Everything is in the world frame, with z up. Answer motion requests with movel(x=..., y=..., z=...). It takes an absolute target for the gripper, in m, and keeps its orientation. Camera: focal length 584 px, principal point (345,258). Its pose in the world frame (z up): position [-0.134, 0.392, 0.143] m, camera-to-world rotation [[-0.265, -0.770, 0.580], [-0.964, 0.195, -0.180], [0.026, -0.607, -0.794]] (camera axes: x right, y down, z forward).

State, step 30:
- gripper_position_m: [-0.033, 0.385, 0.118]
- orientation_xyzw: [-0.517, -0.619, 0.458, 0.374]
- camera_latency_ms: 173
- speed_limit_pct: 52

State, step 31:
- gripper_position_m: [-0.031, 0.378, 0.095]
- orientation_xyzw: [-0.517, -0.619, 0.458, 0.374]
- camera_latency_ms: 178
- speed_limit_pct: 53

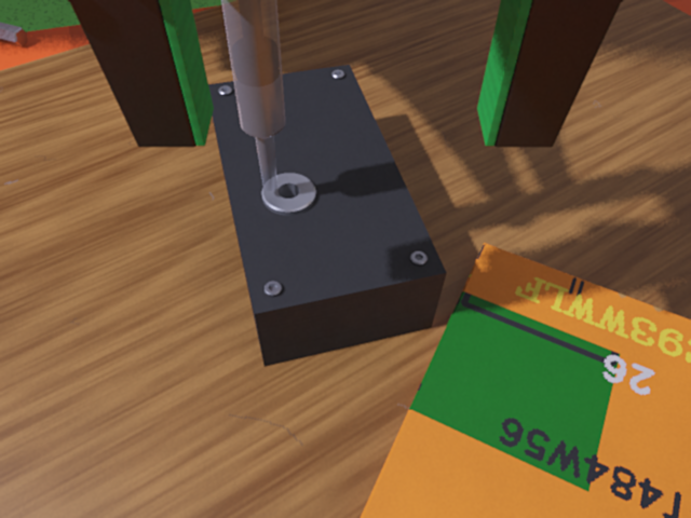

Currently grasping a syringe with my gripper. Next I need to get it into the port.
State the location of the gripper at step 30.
[-0.033, 0.385, 0.118]
